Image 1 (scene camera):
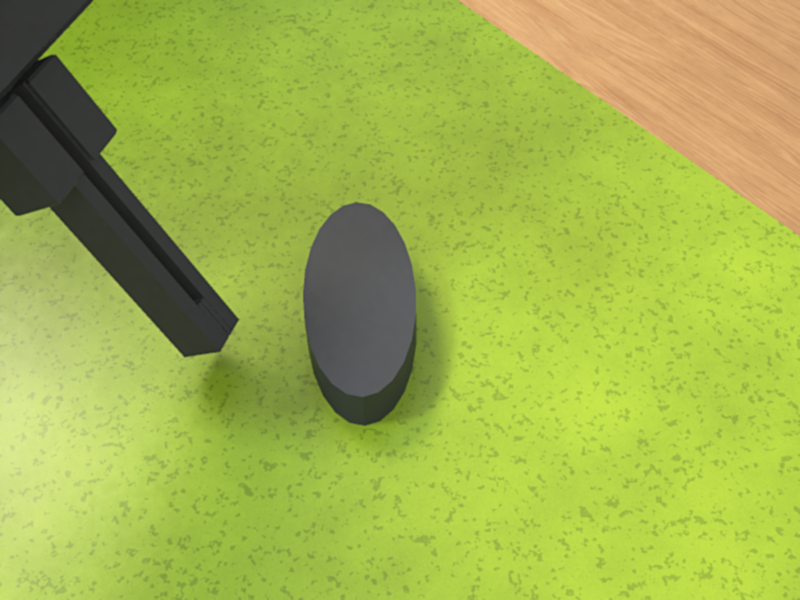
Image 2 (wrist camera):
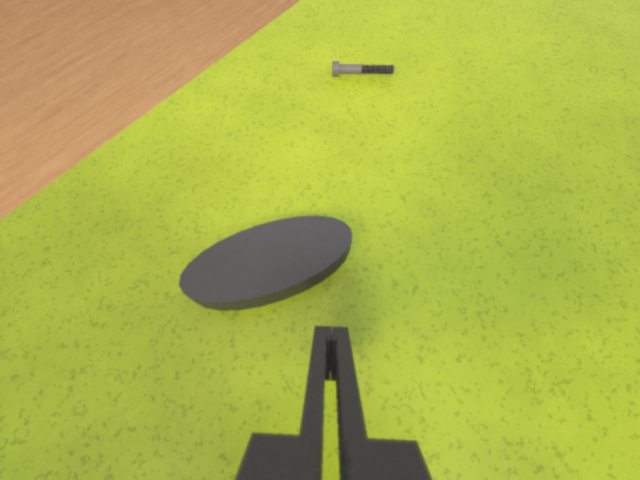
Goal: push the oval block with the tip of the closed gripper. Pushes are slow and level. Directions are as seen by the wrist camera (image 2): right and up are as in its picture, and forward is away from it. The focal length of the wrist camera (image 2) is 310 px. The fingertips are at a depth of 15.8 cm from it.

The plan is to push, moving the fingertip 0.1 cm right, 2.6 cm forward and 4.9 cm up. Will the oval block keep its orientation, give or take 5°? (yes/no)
no
